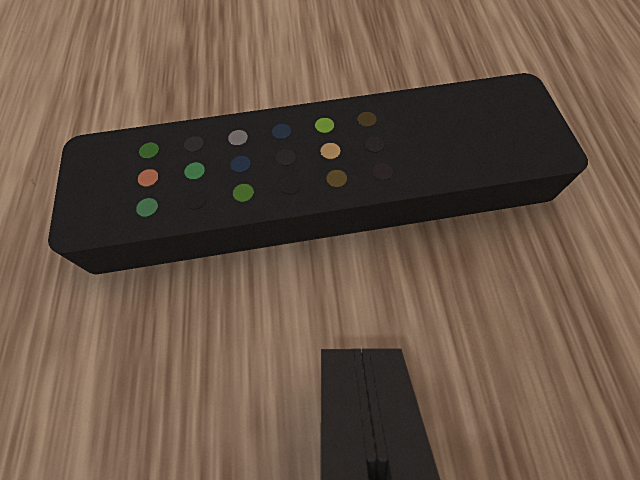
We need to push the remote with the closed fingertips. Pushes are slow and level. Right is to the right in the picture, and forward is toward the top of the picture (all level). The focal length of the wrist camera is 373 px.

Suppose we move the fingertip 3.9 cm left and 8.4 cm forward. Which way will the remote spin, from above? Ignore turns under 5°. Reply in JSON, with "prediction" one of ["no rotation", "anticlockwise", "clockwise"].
{"prediction": "clockwise"}

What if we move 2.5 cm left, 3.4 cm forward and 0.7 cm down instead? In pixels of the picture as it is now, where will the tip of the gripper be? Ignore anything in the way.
[283, 265]

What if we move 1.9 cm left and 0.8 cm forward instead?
[298, 335]

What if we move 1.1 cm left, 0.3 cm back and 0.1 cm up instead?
[323, 372]

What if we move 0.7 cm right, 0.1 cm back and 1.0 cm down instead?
[379, 370]

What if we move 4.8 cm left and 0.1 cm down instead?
[197, 362]
